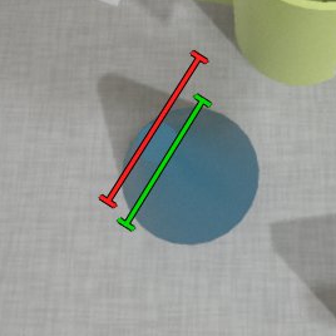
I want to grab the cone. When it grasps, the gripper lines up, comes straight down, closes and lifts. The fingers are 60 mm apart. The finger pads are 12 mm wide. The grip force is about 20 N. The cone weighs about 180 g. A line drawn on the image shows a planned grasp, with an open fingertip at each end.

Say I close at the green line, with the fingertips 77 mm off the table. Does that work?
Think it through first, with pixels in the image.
Open fingertips: (126, 224) and (202, 100)
Way in: clear.
The fingers overlap it by 21 mm from their tips.
Width at the pads: 28 mm
Once gripped, the pads press on it about 20° from head-on.
Weight: about 180 g
Center of mass: (183, 166), 1 mm horizontally from the middle of where it's gripped
The pads can hold that.
Answer: Yes.
